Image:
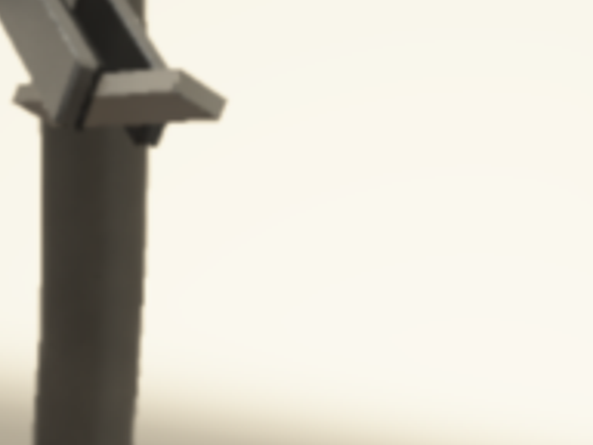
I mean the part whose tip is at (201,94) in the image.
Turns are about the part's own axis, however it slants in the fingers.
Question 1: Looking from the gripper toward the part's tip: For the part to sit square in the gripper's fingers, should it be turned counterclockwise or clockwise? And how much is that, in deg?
clockwise, 17°
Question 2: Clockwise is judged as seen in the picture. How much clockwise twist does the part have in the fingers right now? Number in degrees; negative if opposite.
+17
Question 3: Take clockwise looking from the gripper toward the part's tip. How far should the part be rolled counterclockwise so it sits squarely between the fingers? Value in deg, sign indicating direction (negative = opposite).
-17
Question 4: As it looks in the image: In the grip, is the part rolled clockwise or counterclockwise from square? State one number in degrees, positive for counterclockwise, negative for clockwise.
-17
